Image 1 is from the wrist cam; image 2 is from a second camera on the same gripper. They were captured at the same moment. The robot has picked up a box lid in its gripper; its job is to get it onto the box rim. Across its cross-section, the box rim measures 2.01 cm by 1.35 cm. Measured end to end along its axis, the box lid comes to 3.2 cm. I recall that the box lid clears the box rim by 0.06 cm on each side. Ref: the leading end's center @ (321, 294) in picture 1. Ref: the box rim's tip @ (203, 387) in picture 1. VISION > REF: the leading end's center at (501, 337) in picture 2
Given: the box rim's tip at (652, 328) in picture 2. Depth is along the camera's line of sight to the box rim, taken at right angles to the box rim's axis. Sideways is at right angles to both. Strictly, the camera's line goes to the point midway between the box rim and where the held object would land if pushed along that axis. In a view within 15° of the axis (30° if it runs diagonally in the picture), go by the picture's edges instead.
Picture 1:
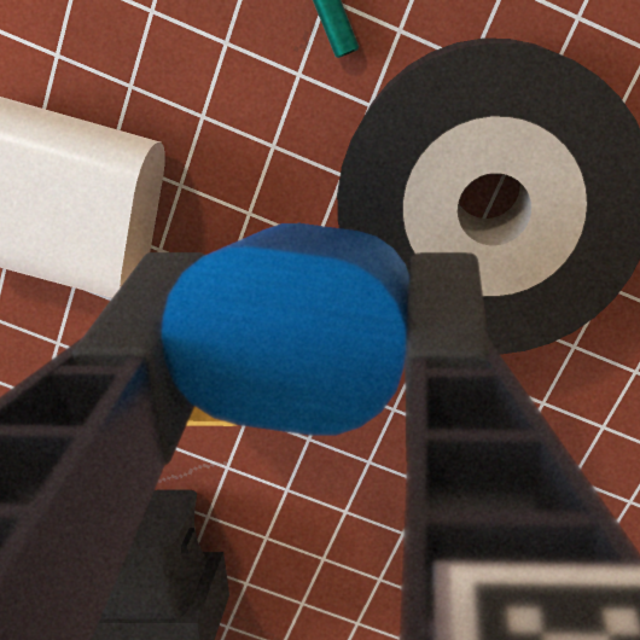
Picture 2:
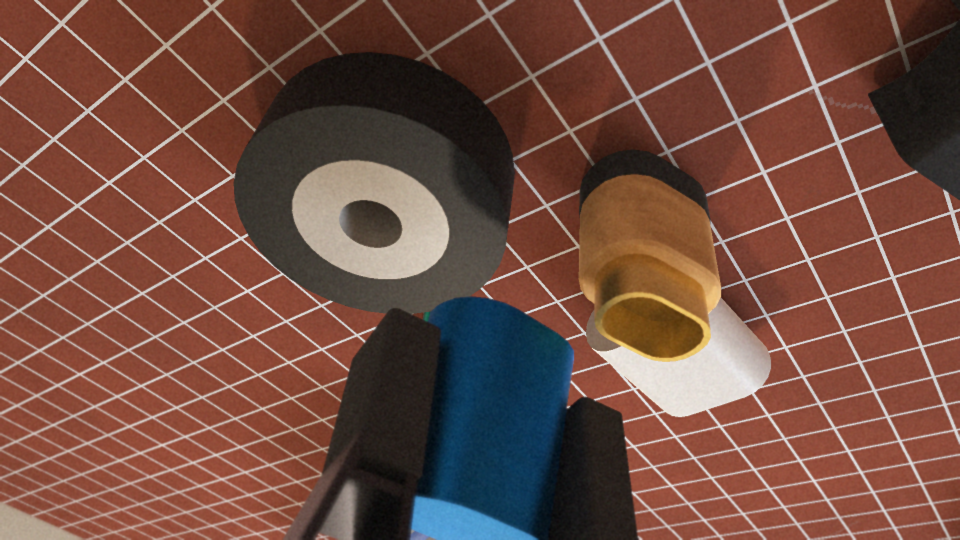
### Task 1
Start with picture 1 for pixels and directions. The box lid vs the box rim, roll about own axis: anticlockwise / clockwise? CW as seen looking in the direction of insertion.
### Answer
clockwise
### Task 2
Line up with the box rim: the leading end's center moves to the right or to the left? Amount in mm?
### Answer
left, 9.8 mm
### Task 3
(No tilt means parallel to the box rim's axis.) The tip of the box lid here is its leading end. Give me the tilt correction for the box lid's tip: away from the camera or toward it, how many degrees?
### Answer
Toward the camera, 9°
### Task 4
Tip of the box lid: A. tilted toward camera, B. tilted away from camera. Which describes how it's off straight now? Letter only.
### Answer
B
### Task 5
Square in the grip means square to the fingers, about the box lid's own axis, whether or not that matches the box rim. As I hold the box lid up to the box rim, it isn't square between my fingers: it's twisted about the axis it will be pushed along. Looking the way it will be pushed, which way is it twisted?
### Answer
Clockwise
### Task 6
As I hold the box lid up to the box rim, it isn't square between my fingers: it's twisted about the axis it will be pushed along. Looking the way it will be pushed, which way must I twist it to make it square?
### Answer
Counterclockwise
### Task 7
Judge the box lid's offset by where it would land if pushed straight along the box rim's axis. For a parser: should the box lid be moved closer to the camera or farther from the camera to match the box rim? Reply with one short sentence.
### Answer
It should be moved farther from the camera.
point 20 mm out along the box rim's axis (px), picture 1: (165, 453)
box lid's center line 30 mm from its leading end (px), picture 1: (286, 338)
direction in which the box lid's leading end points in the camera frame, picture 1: [0.04, -0.20, 0.98]
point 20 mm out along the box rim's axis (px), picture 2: (660, 434)
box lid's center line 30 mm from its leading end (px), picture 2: (463, 512)
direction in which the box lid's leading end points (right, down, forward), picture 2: [0.20, -0.80, 0.56]
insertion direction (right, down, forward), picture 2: [0.11, -0.72, 0.69]
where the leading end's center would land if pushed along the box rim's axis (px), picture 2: (502, 329)
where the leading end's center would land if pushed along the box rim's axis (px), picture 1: (323, 289)
